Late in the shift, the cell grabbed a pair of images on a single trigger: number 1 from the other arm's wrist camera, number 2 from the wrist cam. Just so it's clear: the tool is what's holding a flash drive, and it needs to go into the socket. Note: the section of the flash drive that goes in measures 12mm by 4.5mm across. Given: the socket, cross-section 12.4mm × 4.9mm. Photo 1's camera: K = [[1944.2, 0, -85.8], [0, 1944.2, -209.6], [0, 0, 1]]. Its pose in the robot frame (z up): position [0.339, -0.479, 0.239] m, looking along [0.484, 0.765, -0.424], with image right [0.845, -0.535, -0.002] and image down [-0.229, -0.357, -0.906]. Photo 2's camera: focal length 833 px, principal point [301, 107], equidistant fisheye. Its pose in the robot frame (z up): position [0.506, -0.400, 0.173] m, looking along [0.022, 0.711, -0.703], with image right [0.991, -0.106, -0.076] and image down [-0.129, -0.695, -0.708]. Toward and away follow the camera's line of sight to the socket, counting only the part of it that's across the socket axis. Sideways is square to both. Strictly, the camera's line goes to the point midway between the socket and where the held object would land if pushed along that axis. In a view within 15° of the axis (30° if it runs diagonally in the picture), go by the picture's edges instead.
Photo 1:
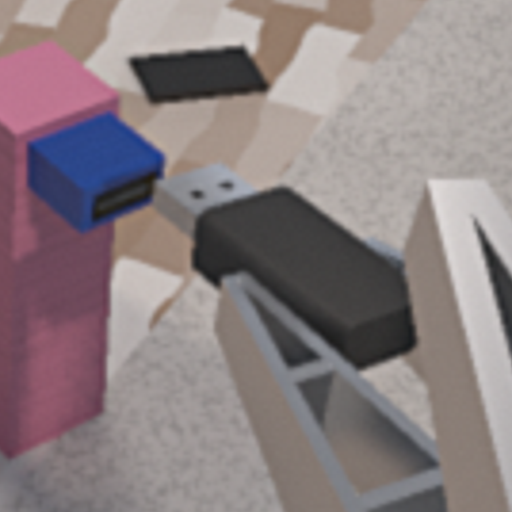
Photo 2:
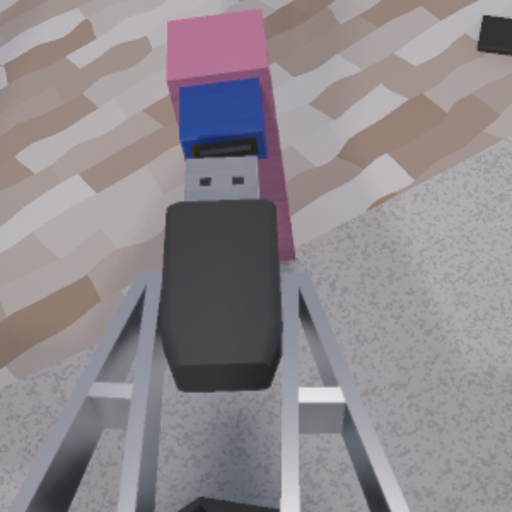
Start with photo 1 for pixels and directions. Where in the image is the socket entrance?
[125, 195]
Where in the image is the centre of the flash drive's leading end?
[186, 184]
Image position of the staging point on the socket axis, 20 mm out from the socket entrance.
[211, 268]
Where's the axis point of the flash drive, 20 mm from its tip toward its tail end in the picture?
[276, 255]
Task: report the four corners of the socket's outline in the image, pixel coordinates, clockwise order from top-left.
[93, 196], [158, 169], [156, 195], [91, 222]
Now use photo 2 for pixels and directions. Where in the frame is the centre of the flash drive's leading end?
[222, 165]
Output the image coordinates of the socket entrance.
[224, 150]
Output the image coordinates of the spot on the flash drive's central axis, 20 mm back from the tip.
[222, 259]
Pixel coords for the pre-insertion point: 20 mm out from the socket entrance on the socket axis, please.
[230, 235]
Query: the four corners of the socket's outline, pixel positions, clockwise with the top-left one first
[190, 145], [256, 137], [259, 154], [194, 162]
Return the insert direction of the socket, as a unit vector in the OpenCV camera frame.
[-0.11, -0.69, 0.71]
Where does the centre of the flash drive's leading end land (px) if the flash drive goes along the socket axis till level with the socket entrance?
[219, 112]
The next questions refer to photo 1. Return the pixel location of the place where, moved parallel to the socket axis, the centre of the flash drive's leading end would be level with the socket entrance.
[130, 140]
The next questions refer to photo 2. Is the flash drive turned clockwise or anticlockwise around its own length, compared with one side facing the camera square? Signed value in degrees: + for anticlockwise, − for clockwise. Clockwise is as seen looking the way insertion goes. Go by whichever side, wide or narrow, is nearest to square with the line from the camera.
4
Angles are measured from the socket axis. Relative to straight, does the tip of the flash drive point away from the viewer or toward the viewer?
away
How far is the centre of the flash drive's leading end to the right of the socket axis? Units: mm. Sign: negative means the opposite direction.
-1
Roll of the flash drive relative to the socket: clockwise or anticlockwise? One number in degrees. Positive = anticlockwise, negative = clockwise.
-5
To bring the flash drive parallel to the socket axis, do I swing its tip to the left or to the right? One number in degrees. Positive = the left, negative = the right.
3
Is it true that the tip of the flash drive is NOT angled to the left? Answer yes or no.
yes
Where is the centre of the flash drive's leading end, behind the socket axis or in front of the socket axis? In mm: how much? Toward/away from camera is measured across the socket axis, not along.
10 mm in front
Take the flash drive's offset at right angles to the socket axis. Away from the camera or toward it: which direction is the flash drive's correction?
Away from the camera.
